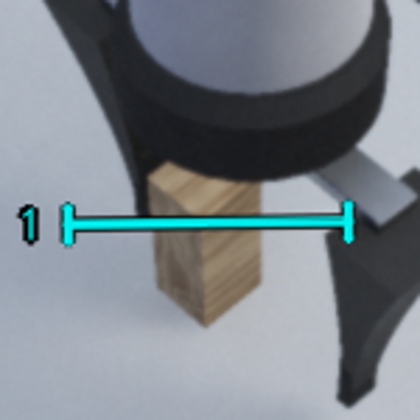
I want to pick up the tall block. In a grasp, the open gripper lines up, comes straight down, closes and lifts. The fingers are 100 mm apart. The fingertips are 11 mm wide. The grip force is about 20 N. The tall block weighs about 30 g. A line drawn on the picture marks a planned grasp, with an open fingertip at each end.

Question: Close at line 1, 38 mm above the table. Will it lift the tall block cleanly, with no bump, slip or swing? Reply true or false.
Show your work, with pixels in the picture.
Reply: Open fingertips: [68, 224] and [348, 221]
Way in: clear.
The fingers overlap it by 28 mm from their tips.
Width at the pads: 38 mm
Once gripped, the pads press on it head-on.
Weight: about 30 g
Center of mass: [207, 233], 1 mm horizontally from the middle of where it's gripped
The pads can hold that.
Answer: true
